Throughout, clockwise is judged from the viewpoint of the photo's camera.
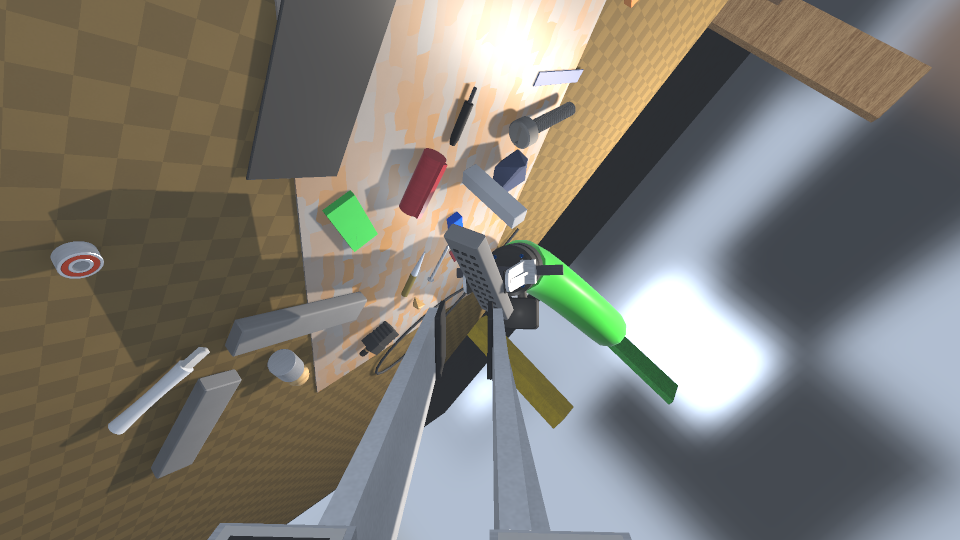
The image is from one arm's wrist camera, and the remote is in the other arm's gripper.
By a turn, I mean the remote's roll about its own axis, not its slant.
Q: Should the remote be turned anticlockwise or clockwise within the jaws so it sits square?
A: Anticlockwise
